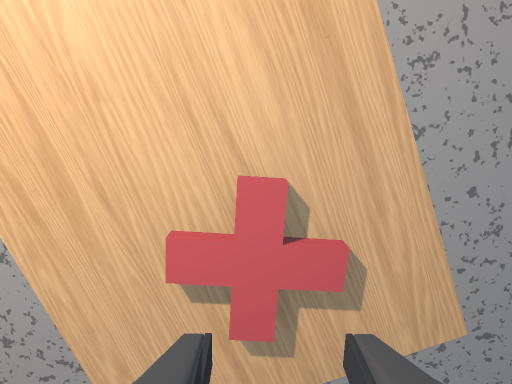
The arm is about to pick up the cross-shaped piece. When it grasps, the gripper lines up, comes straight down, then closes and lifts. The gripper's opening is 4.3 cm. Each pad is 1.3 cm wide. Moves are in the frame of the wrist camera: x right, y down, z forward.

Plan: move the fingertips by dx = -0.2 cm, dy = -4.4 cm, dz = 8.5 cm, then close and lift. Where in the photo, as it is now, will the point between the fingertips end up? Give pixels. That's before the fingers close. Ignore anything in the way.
[264, 203]

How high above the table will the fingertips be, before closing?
0.7 cm

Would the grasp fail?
No.

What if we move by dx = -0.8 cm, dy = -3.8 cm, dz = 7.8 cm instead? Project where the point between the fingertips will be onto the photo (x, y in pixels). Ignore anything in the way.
[254, 215]

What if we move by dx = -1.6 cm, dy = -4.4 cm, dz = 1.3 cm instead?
[233, 210]
